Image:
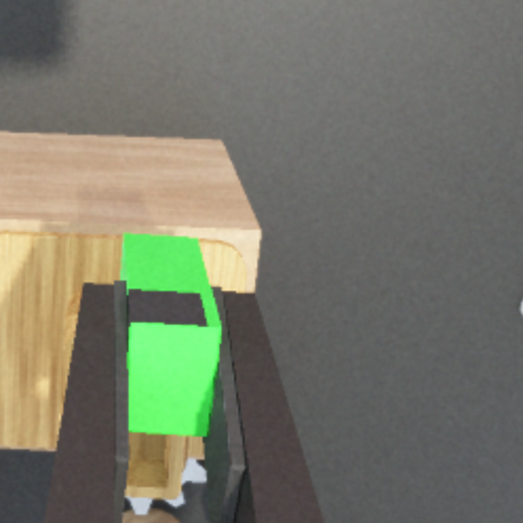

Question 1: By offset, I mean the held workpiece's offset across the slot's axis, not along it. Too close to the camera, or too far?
Too close.

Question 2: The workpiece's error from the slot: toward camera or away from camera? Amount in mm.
Toward camera, 30.4 mm.

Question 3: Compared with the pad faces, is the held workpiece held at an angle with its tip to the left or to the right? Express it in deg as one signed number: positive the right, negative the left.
0

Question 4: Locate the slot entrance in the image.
(127, 437)

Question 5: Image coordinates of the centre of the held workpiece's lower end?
(156, 281)

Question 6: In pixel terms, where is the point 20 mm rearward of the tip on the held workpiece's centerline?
(162, 325)

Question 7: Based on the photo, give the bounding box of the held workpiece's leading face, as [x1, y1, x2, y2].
[118, 234, 194, 326]

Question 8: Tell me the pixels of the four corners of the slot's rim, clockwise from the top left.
(86, 384), (175, 389), (167, 488), (81, 483)

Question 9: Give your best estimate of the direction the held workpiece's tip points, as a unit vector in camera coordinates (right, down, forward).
[0.09, -0.37, 0.93]

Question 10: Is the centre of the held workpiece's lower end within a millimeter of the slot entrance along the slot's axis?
yes

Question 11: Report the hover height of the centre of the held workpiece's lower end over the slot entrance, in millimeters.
0.2

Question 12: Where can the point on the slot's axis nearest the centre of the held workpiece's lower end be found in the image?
(127, 437)

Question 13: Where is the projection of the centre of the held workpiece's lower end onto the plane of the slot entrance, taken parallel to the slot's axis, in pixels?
(156, 280)
